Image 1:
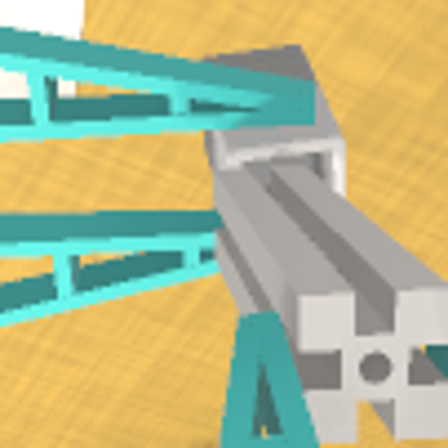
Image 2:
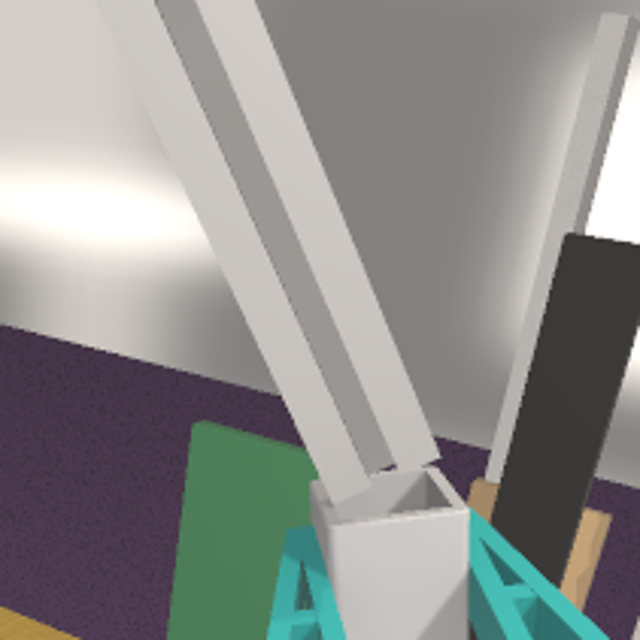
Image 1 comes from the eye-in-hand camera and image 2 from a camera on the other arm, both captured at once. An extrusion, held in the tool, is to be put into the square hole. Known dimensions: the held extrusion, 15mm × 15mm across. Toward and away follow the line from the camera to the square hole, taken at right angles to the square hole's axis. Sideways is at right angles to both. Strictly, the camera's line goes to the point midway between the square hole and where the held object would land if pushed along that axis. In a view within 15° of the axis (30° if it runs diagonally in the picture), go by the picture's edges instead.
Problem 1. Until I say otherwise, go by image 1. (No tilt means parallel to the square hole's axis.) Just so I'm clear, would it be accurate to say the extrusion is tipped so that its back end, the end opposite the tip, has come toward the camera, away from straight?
Yes
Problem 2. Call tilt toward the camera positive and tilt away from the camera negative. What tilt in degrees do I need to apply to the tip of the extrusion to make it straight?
+20°
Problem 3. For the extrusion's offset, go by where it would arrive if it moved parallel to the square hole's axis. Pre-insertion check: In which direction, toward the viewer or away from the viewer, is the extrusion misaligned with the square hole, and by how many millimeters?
Toward the viewer, 3.4 mm
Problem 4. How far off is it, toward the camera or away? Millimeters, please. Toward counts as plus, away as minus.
+3.4 mm
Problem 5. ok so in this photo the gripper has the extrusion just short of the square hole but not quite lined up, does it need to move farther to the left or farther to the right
farther to the right
